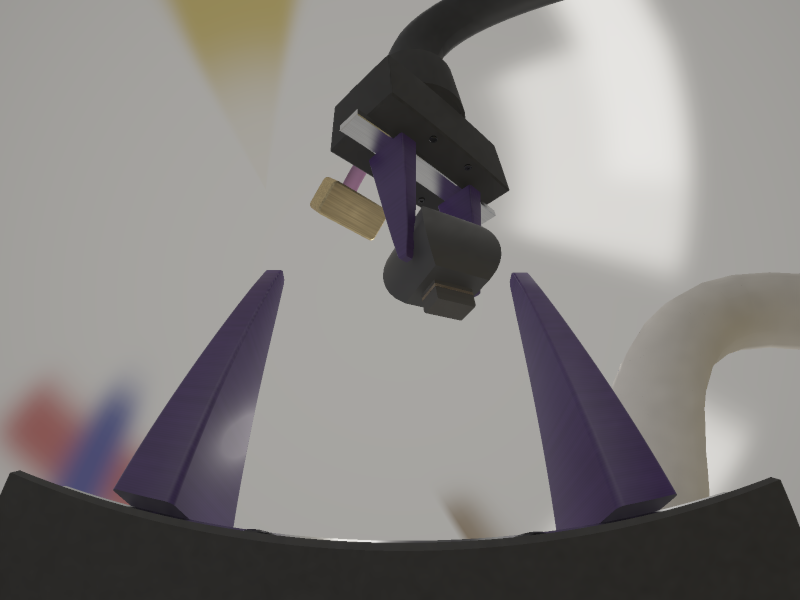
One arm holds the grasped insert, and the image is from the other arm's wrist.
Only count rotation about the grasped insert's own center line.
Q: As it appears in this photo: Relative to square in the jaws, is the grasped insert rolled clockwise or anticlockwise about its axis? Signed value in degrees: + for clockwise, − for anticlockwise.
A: -17
